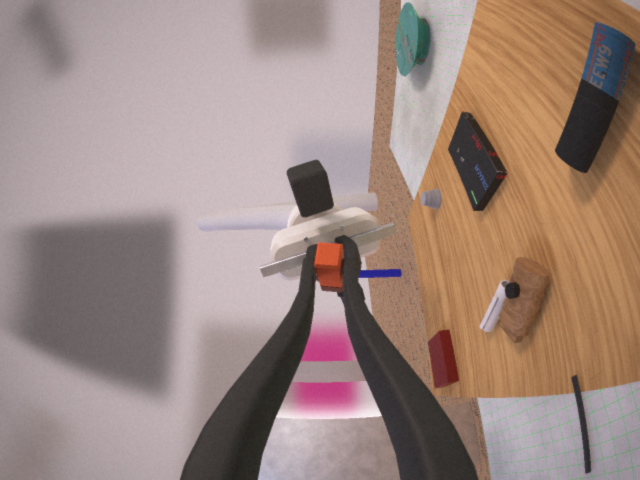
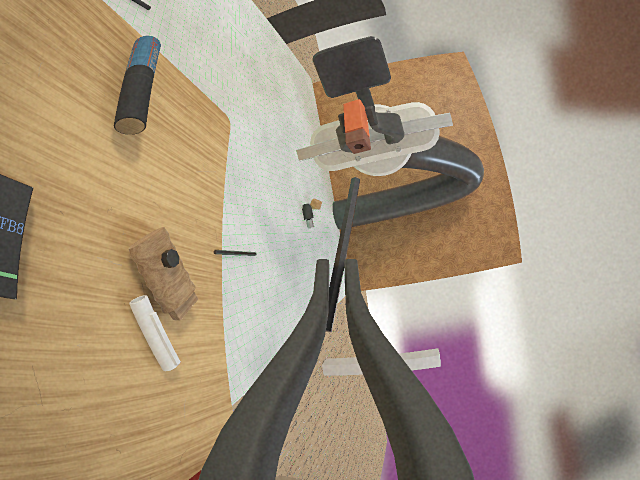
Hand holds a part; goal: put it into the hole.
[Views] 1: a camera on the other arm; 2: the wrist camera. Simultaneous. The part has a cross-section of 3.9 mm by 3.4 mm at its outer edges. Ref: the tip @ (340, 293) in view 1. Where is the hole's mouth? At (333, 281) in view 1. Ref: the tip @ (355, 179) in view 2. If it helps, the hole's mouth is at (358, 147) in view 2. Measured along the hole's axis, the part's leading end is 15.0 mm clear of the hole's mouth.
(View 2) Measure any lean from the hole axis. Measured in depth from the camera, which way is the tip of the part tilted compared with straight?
Away from the camera
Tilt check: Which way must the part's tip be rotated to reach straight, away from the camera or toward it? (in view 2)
The tip must be rotated 13° toward the camera.
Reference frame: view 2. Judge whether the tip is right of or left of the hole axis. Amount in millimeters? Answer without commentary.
Left, 2 mm
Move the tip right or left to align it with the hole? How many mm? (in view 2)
Right, 2 mm
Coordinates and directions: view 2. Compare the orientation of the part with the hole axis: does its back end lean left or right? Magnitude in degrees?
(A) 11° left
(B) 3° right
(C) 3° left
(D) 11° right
A
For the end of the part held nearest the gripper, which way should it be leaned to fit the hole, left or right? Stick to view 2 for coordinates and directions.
right
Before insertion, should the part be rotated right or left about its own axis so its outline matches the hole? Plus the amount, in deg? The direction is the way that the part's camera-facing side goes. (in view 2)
Left, 19°
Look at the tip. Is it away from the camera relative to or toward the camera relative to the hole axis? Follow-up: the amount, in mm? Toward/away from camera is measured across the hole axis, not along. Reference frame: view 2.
Away, 1 mm
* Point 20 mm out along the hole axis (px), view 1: (336, 296)
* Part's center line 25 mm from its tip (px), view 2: (345, 234)
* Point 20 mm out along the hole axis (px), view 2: (362, 189)
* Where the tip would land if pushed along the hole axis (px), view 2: (353, 148)
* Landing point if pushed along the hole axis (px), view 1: (339, 281)
